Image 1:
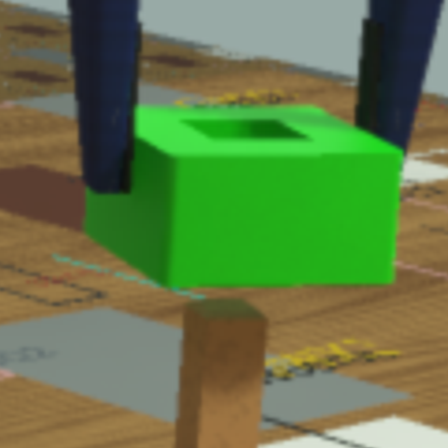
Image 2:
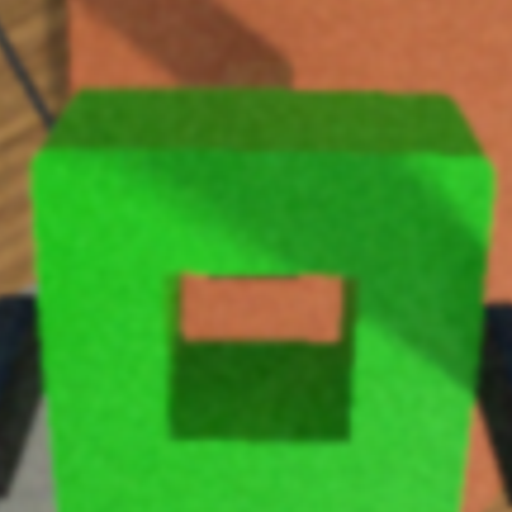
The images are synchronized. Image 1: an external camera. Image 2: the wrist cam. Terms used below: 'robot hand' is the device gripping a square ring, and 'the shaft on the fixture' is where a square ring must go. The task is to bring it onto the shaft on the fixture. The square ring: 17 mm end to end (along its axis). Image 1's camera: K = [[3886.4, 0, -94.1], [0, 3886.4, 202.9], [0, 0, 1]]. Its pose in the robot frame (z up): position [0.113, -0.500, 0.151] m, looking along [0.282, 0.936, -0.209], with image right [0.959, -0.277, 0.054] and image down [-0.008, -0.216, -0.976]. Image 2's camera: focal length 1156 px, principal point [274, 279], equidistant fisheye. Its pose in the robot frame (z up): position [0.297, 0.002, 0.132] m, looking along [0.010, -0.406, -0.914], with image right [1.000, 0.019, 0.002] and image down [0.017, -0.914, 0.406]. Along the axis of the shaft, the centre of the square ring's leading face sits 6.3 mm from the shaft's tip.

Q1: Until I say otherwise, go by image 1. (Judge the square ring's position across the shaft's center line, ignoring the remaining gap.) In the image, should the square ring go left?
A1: Yes
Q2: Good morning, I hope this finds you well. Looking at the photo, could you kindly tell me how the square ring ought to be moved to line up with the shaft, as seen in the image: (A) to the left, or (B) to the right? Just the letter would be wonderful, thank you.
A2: A
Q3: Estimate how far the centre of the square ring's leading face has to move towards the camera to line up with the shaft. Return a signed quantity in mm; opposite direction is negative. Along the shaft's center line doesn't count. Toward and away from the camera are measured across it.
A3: 0.3
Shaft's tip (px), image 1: [226, 305]
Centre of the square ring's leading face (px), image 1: [235, 258]
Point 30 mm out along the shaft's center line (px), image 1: [242, 80]
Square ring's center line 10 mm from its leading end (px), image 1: [240, 183]
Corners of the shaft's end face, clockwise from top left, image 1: [192, 299], [241, 298], [261, 311], [210, 312]
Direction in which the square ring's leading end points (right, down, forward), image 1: [-0.05, 0.98, 0.21]
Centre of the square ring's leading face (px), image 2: [262, 267]
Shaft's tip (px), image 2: [254, 240]
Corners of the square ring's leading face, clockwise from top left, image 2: [70, 85], [460, 92], [432, 429], [88, 422]
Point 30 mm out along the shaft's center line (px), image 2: [248, 406]
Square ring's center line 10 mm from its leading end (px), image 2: [261, 318]
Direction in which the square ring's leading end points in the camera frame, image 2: [0.00, -0.40, 0.91]
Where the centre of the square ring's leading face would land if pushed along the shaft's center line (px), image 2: [262, 240]
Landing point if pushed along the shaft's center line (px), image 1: [231, 305]
